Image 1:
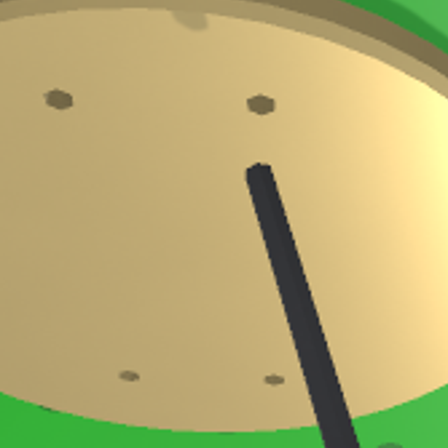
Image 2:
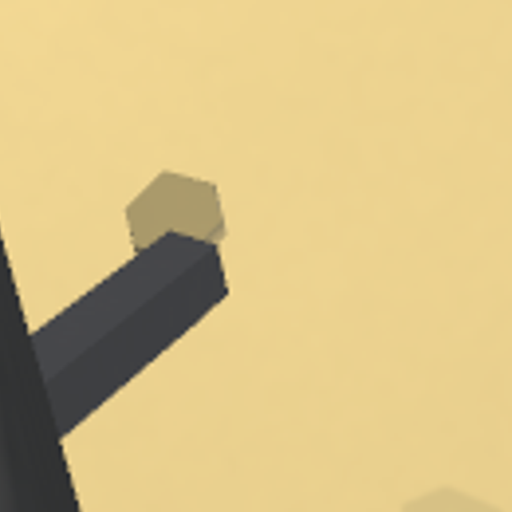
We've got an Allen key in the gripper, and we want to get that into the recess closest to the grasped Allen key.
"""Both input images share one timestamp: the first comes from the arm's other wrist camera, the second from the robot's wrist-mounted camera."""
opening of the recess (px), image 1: (261, 105)
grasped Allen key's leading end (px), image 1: (257, 170)
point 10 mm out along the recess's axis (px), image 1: (255, 172)
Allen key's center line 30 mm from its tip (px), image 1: (333, 419)
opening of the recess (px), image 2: (175, 221)
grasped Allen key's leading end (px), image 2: (182, 277)
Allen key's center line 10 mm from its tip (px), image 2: (96, 346)
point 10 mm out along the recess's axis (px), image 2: (187, 260)
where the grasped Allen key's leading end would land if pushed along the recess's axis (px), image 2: (171, 237)
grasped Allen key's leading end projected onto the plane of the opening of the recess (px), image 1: (263, 102)
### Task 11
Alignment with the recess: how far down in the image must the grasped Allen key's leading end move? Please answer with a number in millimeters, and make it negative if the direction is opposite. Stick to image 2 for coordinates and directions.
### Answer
-0.5
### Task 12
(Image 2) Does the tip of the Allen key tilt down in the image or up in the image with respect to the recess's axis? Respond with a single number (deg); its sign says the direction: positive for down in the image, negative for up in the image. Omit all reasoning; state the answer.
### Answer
-5
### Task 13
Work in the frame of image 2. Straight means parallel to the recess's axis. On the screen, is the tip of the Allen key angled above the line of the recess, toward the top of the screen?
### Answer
Yes
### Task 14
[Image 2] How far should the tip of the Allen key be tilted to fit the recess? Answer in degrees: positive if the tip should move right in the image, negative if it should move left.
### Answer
-16°
